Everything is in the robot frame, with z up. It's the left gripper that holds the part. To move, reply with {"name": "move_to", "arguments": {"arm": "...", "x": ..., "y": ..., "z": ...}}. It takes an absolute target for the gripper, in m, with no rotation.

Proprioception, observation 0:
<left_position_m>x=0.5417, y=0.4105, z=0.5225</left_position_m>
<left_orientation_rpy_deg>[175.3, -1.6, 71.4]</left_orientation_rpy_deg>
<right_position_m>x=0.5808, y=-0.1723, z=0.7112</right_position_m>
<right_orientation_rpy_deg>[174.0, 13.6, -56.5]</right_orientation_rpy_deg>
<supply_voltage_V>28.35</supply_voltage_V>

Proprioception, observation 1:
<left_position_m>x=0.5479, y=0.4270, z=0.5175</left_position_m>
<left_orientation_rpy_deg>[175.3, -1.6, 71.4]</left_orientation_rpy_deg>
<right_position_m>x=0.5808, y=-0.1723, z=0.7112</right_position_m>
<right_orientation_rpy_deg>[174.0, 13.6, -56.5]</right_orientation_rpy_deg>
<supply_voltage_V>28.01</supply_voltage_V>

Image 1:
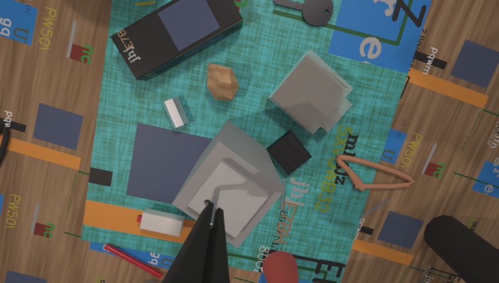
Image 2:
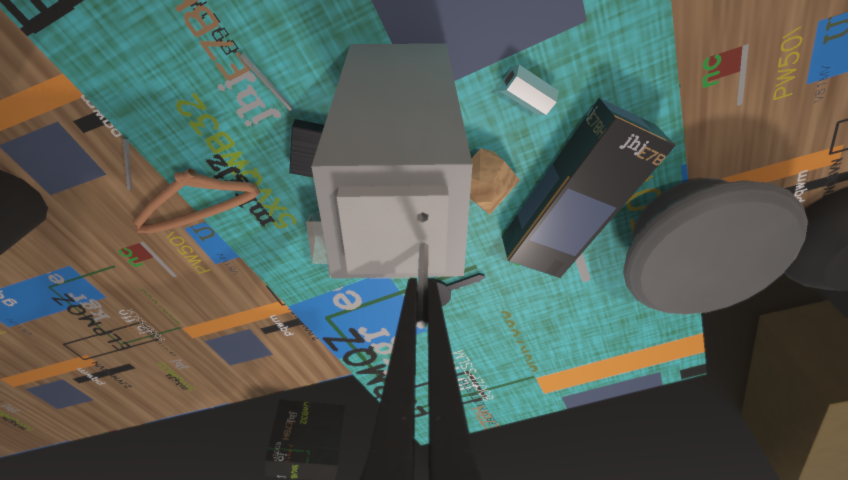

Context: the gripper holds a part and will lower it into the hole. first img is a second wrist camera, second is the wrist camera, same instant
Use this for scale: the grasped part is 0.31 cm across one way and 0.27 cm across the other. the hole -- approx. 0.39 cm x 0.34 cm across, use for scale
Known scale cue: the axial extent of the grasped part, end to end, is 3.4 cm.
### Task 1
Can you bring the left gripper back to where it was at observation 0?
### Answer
{"name": "move_to", "arguments": {"arm": "left", "x": 0.5417, "y": 0.4105, "z": 0.5225}}
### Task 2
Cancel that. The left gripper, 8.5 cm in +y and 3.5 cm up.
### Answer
{"name": "move_to", "arguments": {"arm": "left", "x": 0.5479, "y": 0.5120, "z": 0.5525}}
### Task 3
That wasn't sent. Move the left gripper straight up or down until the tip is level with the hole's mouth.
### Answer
{"name": "move_to", "arguments": {"arm": "left", "x": 0.5479, "y": 0.4270, "z": 0.5158}}
